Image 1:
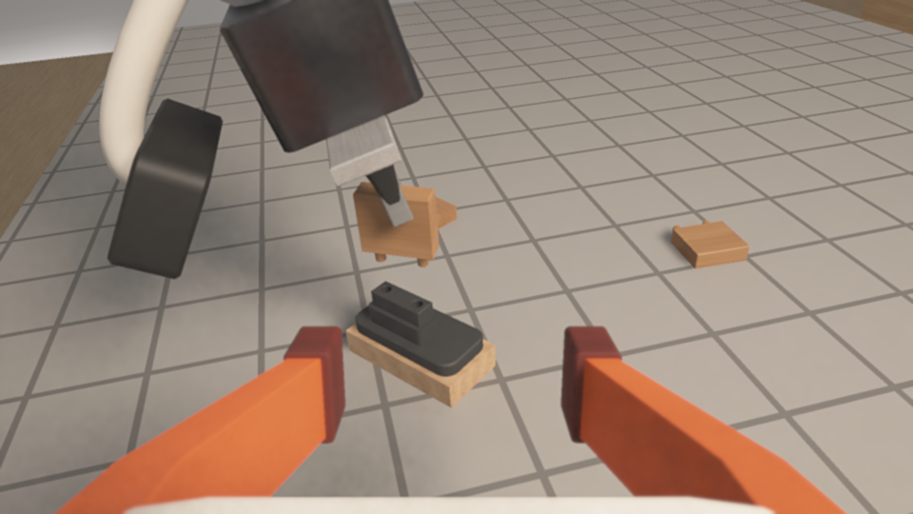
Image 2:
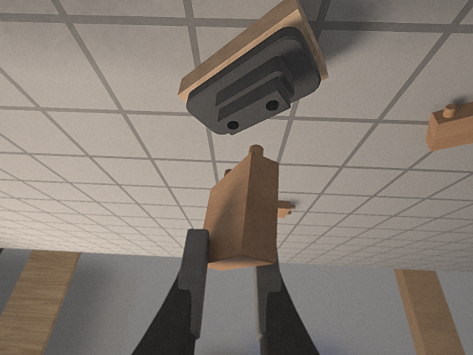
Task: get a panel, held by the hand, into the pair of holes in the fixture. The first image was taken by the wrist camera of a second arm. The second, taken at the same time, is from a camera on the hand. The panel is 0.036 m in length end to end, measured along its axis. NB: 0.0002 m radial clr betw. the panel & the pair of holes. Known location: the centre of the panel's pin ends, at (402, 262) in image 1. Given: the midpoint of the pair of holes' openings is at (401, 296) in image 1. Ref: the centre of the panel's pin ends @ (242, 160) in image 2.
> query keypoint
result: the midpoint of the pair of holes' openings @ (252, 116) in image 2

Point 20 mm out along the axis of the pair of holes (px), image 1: (396, 259)
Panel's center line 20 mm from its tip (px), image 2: (235, 212)
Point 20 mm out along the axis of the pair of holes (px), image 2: (251, 157)
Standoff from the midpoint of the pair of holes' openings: 20.1 mm
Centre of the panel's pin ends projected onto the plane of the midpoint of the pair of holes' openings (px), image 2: (244, 119)
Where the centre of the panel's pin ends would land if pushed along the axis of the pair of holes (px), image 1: (406, 299)
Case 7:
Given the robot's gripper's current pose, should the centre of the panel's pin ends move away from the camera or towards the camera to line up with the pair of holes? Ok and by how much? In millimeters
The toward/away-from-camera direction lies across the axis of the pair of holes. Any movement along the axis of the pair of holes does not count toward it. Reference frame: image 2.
1.8 mm towards
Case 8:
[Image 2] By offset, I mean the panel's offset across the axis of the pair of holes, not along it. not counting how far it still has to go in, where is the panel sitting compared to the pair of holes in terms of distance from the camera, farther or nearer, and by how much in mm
farther, 1.8 mm
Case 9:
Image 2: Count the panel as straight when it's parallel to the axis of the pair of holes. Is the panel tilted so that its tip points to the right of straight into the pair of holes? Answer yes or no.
yes
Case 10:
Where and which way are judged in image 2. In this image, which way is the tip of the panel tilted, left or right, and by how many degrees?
Right, 4 degrees
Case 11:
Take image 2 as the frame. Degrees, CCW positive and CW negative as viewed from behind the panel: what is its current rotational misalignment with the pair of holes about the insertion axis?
24°
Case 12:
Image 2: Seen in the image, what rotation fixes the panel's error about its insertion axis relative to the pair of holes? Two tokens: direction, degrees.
clockwise 24
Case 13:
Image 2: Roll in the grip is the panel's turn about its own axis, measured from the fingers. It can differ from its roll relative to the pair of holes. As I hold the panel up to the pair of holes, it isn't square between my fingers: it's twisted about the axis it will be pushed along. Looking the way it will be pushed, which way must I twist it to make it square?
Counterclockwise
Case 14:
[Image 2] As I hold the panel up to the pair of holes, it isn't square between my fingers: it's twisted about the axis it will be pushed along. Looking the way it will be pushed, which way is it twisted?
Clockwise
